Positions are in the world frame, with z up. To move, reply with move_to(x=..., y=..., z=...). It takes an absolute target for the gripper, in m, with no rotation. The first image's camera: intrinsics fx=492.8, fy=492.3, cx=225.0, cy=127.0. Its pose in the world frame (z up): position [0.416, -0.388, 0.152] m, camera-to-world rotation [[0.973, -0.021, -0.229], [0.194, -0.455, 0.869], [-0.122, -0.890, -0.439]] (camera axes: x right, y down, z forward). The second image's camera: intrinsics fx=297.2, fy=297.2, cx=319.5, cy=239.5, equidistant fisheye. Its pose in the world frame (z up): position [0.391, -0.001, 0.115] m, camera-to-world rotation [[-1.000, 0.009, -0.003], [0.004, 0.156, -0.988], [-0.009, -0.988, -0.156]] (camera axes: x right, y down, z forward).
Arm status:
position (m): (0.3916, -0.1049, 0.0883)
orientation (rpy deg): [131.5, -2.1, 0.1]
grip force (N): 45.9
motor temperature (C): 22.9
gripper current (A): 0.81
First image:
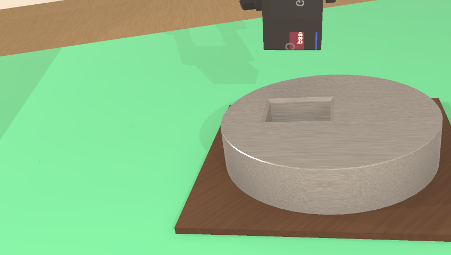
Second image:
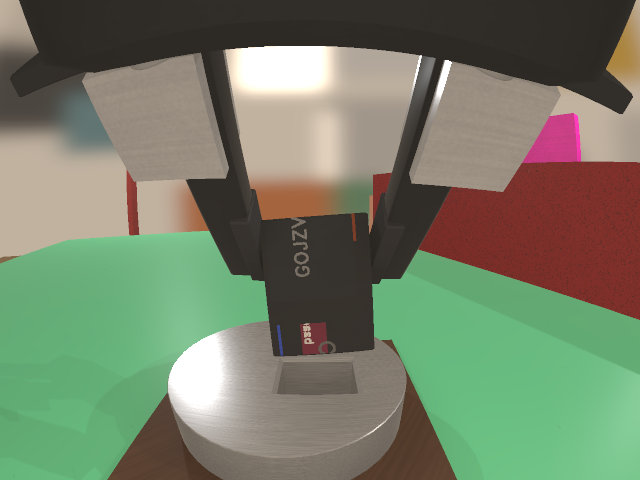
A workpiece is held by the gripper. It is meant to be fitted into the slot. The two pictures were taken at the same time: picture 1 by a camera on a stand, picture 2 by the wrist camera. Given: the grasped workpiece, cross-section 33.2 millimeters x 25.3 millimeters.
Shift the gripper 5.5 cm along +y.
move_to(x=0.3916, y=-0.0499, z=0.0883)
